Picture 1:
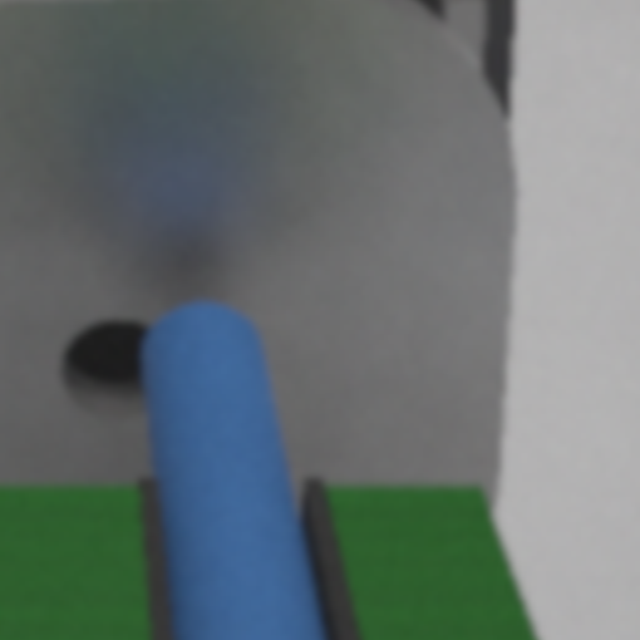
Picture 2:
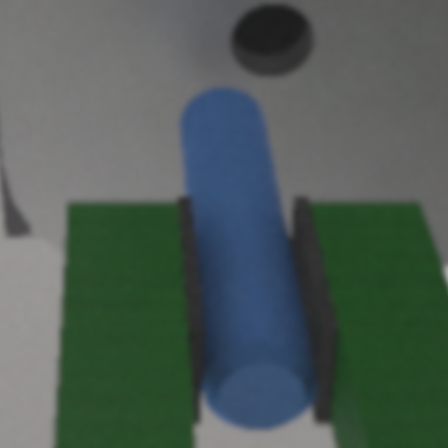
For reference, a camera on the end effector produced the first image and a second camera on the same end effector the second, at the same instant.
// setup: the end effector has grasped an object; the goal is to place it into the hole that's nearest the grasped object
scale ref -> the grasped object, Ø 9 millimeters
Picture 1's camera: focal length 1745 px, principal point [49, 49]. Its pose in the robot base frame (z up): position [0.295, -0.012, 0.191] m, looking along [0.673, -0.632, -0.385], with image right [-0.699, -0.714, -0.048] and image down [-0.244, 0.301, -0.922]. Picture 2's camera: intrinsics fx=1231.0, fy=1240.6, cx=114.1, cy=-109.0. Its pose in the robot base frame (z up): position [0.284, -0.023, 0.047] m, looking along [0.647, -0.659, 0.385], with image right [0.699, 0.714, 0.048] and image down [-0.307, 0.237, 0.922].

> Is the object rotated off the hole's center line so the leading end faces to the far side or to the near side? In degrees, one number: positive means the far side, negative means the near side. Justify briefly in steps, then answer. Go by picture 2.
Leading end at [221, 118]
30 mm back along its center line: [250, 318]
If it were straight, that would be at [250, 318]
The difference has a component of 0.0 px to the near side
At about 9.54 px/mm, that's 0.0 / 9.54 = 0.0 mm
Its rear end leans asin(0.0 / 30) = 0° that way
=> 0
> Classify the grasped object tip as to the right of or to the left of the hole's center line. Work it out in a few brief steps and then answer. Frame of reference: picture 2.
Leading end at [221, 118], hole at [272, 40]
Gap along the axis ≈ 6.0 mm
Pushed straight in, it lands at [216, 87]
Its miss has a component of 63.1 px left
Scale that way ≈ 9.16 px/mm
Offset = 63.1 / 9.16 = 6.9 mm
=> Left
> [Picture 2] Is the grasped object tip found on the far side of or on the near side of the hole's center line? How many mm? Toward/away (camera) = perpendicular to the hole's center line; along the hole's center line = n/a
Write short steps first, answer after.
Picture 2: leading end at [221, 118], hole at [272, 40]
Picture 1: leading end at [201, 347], hole at [118, 369]
Let g be the gap along the axis, d the offset away from picture 2's camera, and s the offset to the right in picture 2
s ≈ -6.9 mm
In picture 2 it looks 6.7 mm out along the axis: 0.5 g + 0.86 d + 0.04 s = 6.7
In picture 1 it looks -1.2 mm out along the axis: 0.55 g - 0.83 d + 0.11 s = -1.2
Solving: g = 6.1 mm, d = 4.6 mm
=> 4.6 mm to the far side
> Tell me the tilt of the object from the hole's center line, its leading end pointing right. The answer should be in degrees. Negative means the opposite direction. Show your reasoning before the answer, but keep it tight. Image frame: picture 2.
Leading end at [221, 118]
30 mm back along its center line: [250, 318]
If it were straight, that would be at [250, 318]
The difference has a component of 0.0 px left
At about 12.0 px/mm, that's 0.0 / 12.0 = 0.0 mm
Its rear end leans asin(0.0 / 30) = 0° that way
=> 0
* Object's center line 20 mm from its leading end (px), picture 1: [226, 517]
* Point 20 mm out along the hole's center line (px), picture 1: [129, 531]
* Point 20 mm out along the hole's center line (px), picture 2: [297, 147]
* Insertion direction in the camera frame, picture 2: [0.00, -0.39, 0.92]
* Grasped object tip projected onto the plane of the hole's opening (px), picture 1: [195, 305]
